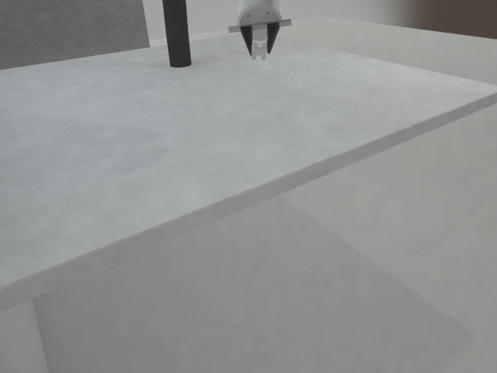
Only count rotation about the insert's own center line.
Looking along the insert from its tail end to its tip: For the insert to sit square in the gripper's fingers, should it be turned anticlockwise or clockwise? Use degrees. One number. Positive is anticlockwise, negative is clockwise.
-8
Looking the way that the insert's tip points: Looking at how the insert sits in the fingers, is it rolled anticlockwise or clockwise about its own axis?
anticlockwise
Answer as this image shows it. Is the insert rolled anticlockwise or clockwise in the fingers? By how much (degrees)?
8 degrees clockwise
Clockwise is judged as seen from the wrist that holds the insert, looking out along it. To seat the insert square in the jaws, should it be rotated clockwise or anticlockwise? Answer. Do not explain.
clockwise
